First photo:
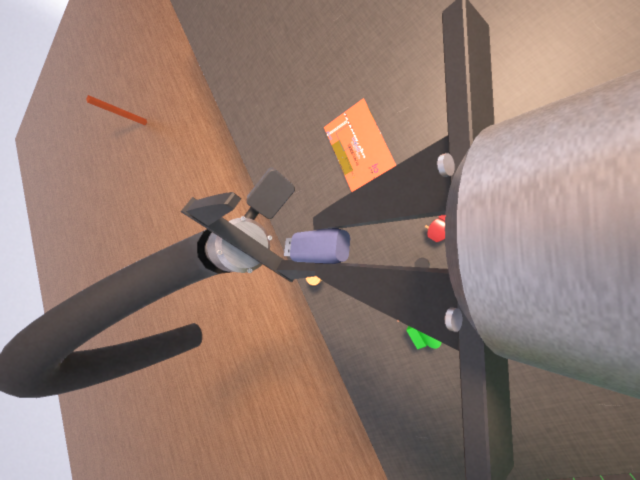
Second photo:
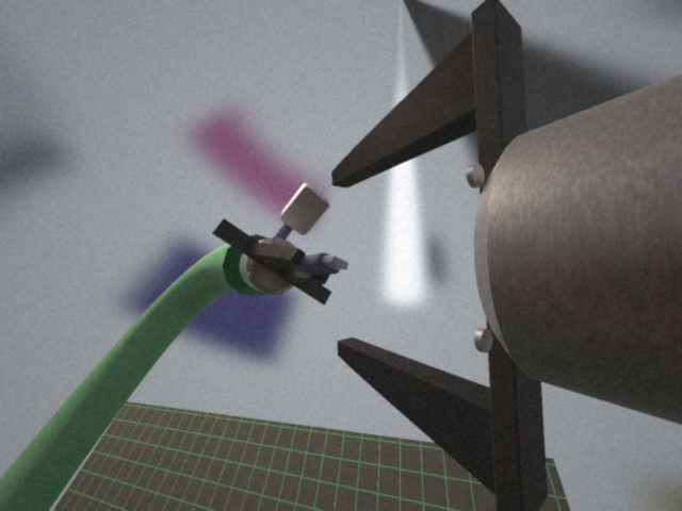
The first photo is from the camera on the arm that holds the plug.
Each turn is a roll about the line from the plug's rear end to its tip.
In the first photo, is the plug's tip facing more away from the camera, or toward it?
Away
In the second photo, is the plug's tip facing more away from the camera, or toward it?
Toward
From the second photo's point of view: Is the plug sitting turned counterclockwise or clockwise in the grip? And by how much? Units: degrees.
Counterclockwise, 10 degrees
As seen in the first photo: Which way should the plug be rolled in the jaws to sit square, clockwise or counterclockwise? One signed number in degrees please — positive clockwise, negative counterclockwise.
-10
